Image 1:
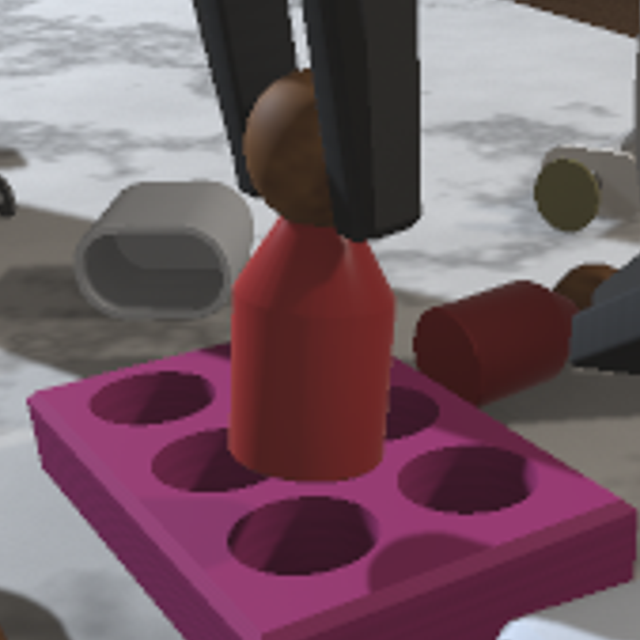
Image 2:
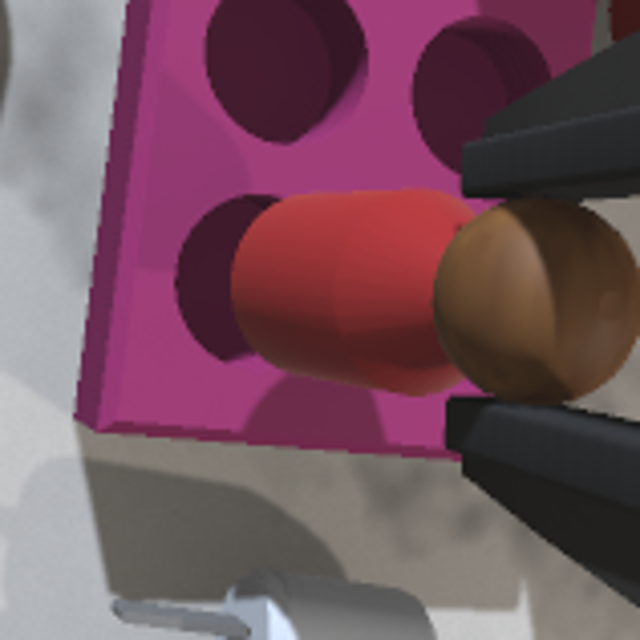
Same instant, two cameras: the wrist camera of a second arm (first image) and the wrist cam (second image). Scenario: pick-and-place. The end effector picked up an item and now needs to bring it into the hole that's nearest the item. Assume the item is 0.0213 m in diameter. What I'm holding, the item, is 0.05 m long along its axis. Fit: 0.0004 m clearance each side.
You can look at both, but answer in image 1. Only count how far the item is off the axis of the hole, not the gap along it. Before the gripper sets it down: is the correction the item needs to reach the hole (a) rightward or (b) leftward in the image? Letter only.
b
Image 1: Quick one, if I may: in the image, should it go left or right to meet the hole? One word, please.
left
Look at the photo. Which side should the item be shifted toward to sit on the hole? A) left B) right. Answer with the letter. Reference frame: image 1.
A
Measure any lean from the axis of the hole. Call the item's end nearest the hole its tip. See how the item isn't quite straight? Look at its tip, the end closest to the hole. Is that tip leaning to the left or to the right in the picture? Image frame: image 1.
Left
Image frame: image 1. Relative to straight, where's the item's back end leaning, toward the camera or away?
It's leaning away from the camera.
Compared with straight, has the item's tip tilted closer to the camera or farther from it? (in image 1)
Closer to the camera.
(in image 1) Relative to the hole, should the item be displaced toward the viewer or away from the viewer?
Toward the viewer
